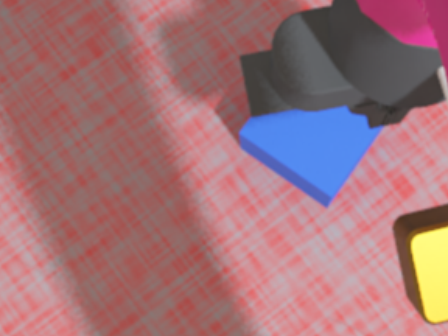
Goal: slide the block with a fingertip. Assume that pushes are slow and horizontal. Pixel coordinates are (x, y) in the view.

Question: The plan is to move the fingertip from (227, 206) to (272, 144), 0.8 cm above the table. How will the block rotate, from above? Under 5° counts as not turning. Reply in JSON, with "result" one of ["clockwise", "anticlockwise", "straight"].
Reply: {"result": "clockwise"}
